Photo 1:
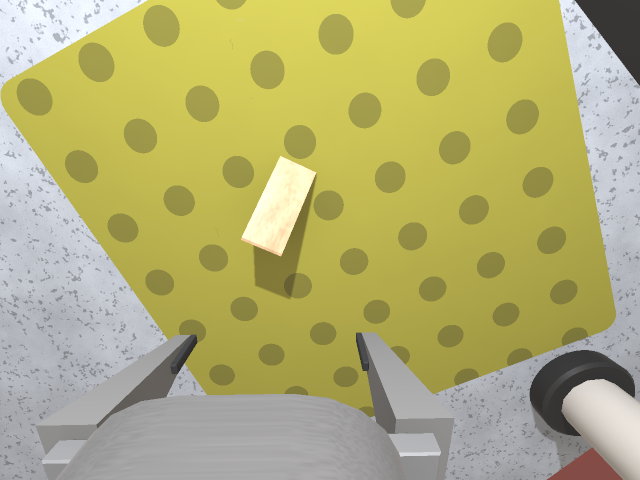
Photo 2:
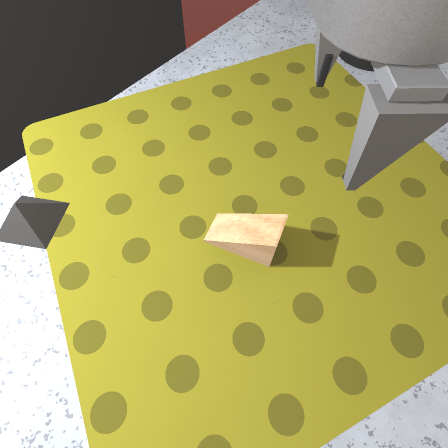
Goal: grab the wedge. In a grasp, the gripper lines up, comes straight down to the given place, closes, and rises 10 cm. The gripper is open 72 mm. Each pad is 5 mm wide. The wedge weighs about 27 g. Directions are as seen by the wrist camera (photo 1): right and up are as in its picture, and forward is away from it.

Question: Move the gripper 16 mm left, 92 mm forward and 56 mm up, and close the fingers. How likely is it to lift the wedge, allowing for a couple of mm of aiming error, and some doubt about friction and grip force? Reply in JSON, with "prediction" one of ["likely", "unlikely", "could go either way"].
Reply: {"prediction": "likely"}

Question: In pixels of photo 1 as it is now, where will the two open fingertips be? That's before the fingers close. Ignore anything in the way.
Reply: (227, 225) and (320, 224)

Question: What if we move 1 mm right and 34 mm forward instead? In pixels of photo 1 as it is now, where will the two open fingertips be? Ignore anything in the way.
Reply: (224, 317) and (350, 316)

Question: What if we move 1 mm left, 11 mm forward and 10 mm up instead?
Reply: (204, 310) and (350, 309)

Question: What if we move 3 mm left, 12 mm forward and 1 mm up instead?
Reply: (202, 327) and (347, 325)
